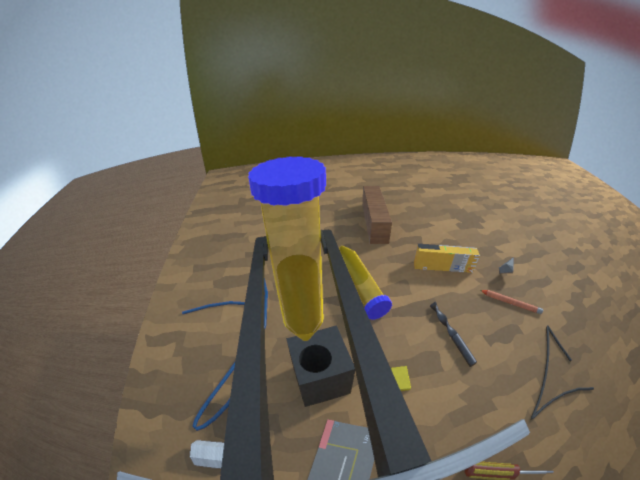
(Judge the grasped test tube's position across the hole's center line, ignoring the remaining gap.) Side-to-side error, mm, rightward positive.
-6 mm

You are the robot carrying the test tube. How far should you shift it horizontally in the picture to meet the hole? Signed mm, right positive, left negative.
+6 mm
